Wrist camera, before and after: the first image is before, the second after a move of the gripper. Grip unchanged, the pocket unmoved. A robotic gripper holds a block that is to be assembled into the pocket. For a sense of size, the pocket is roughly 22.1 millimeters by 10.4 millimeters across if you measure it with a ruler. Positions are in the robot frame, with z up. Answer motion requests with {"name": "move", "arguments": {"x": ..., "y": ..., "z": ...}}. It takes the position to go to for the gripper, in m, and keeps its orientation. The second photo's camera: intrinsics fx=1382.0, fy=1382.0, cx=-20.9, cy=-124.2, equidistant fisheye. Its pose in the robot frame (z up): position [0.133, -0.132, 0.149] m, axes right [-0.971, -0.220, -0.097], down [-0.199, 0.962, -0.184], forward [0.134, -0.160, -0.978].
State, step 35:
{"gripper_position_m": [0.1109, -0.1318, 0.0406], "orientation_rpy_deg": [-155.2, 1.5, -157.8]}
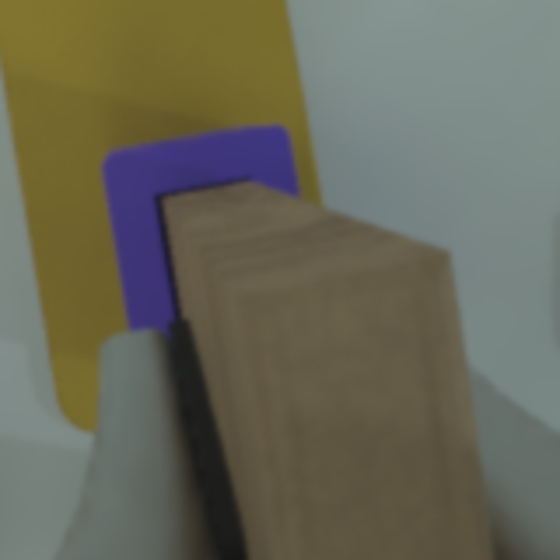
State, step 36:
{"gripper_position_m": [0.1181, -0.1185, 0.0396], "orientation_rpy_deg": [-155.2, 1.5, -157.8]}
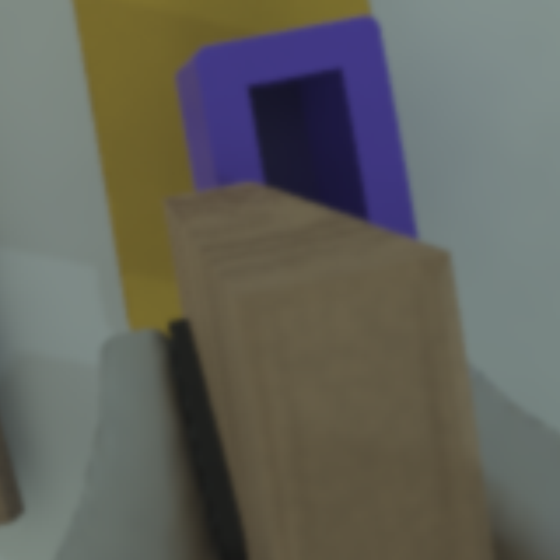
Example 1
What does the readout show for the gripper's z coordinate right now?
0.0396
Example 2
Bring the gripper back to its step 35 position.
{"name": "move", "arguments": {"x": 0.1109, "y": -0.1318, "z": 0.0406}}
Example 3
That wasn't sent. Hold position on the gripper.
{"name": "move", "arguments": {"x": 0.1181, "y": -0.1185, "z": 0.0396}}
